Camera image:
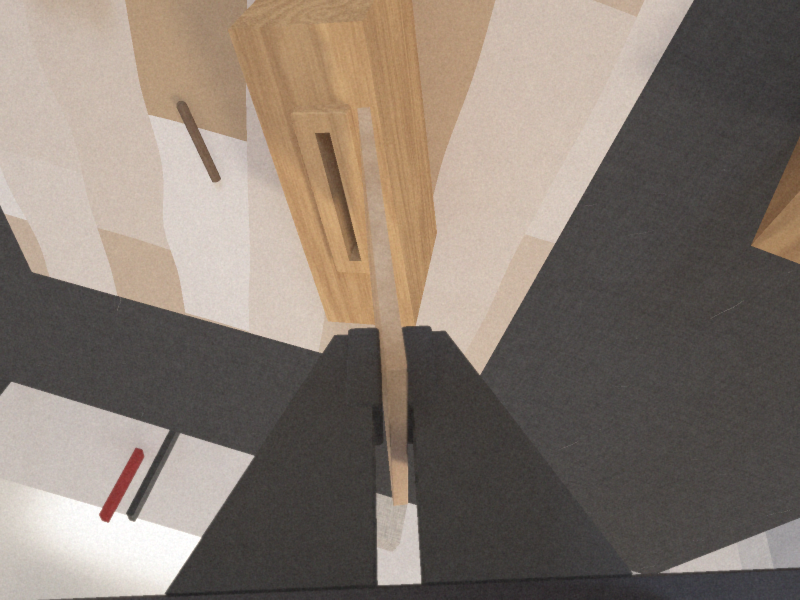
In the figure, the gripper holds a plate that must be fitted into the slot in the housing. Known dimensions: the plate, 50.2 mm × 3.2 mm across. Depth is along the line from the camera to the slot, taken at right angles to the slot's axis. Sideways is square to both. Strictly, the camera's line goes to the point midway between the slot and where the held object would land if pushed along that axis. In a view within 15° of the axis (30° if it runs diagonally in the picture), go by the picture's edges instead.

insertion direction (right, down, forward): [0.20, -0.73, 0.66]
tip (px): (368, 188)
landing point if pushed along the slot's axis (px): (377, 166)
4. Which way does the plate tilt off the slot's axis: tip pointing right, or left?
left
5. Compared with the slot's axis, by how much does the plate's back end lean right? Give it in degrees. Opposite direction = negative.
16
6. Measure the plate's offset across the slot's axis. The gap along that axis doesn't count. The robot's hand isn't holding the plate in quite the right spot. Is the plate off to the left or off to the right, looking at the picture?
It's off to the right.
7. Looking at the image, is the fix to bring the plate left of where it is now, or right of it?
The fix is to bring it left.
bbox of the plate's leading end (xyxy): [357, 106, 377, 253]
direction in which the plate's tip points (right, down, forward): [-0.10, -0.72, 0.69]
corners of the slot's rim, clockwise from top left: (314, 132), (329, 132), (361, 261), (349, 260)
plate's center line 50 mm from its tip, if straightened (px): (318, 320)
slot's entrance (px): (340, 203)
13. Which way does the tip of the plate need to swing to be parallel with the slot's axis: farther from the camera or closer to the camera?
closer
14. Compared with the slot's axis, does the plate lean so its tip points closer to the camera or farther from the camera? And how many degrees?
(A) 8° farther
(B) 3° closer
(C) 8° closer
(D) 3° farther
A
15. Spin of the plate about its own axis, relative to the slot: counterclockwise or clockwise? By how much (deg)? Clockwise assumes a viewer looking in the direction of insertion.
clockwise, 7°
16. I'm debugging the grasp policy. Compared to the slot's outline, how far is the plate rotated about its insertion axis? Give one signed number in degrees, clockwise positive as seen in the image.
7°
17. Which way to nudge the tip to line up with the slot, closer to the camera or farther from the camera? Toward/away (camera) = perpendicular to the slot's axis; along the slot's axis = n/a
farther
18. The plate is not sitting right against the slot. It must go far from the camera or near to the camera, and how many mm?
Far from the camera, by 19.4 mm.
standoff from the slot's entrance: 10.9 mm
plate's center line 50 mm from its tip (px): (383, 319)
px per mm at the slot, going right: 3.1
